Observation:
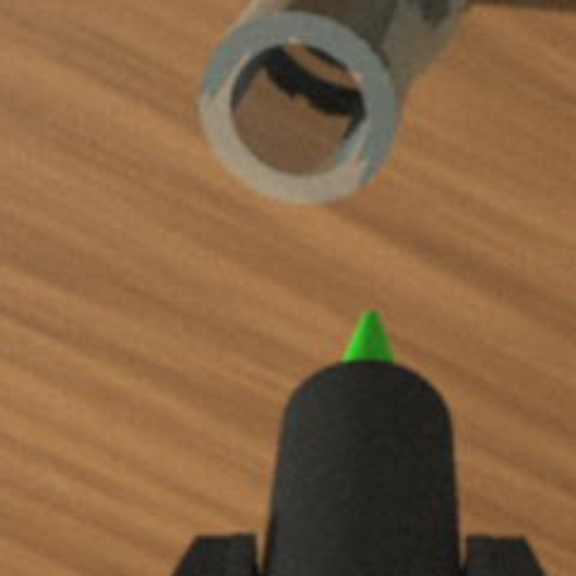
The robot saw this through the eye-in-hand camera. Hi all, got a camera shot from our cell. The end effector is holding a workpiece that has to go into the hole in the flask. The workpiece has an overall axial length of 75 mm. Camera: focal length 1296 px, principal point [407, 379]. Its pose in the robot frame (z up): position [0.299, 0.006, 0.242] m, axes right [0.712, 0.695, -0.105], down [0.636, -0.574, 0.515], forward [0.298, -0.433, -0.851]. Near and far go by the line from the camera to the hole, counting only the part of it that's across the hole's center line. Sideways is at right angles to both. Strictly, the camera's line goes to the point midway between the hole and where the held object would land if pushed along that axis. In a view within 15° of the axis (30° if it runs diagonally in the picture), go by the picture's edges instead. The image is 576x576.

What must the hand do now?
Swing the workpiece's rear end 6° to the left and 2° further from the camera, pivoting on its leading end. Move the workpiece 16.1 mm to the left and 21.1 mm nearer to the camera. Then slide it straight in.
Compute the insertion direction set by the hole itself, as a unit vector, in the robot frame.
[0.00, 0.00, -1.00]
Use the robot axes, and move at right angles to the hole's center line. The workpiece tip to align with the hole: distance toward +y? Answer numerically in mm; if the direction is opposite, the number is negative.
12.7
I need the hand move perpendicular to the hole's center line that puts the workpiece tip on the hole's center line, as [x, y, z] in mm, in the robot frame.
[-23.3, 12.7, 0.0]
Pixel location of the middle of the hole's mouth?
[297, 111]
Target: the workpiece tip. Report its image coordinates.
[370, 318]
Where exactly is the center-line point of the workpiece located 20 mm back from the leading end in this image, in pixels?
[367, 407]
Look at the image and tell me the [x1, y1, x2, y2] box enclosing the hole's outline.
[229, 43, 365, 175]
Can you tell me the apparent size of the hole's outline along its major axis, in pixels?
140 px
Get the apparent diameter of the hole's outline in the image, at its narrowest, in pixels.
128 px
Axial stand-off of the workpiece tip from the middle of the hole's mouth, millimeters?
0.3 mm
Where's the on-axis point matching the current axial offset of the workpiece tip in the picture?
[297, 112]
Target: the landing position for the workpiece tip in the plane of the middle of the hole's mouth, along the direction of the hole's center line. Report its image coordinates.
[371, 317]
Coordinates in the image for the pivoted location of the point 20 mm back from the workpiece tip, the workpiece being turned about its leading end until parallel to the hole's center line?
[346, 407]
